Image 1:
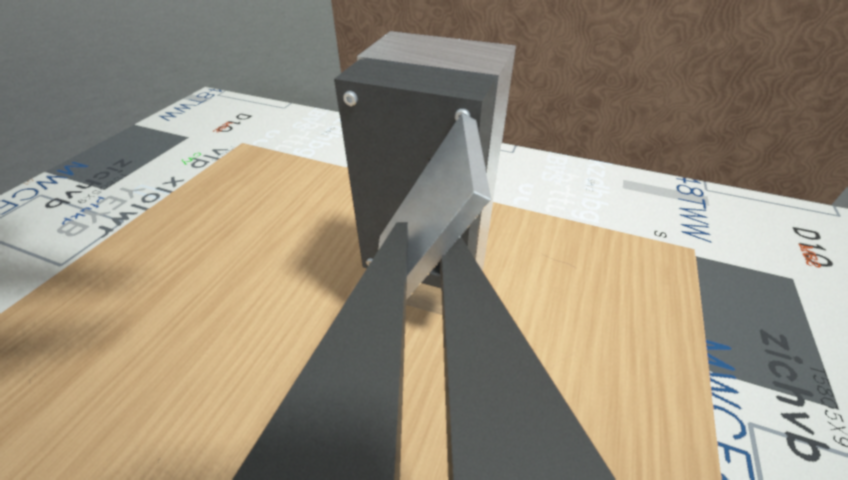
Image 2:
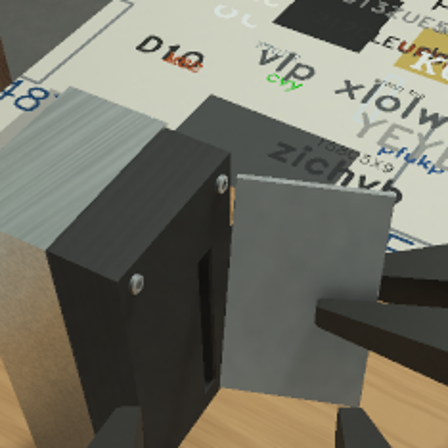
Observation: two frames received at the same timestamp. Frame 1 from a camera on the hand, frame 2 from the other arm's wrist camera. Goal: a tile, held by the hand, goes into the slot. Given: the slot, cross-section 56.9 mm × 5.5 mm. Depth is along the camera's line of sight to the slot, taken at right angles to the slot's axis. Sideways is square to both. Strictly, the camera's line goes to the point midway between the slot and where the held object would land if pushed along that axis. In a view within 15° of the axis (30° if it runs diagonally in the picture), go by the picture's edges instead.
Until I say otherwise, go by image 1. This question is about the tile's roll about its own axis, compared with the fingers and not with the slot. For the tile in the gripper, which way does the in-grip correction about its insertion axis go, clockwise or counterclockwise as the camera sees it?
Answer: counterclockwise
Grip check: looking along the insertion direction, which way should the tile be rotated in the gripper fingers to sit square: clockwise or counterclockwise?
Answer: Counterclockwise
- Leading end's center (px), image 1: (422,185)
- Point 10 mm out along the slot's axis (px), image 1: (426,241)
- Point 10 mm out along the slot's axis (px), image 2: (238,340)
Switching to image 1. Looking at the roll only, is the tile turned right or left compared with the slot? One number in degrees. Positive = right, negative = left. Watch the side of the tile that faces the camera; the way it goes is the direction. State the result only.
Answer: +29
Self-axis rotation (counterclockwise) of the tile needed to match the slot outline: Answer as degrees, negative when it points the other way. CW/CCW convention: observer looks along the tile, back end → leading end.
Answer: +29
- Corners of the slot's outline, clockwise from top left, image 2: (210,249), (215,379), (206,391), (199,263)
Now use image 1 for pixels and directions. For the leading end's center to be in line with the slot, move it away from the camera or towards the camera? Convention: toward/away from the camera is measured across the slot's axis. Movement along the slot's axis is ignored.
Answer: Away
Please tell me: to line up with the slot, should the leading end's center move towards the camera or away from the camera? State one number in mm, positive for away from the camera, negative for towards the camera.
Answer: +21.1
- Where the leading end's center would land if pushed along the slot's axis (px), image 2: (201,274)
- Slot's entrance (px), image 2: (208,327)
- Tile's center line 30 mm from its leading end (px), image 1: (422,247)
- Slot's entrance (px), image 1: (434,224)
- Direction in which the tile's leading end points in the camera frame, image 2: [-0.98, -0.15, 0.10]
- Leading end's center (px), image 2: (228,286)
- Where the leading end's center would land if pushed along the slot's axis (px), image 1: (430,171)
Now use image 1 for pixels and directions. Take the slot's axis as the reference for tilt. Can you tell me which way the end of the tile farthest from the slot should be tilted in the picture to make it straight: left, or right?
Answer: Left
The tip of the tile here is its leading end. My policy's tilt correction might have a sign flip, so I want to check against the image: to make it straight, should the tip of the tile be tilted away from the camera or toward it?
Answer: The tip should be tilted toward the camera.
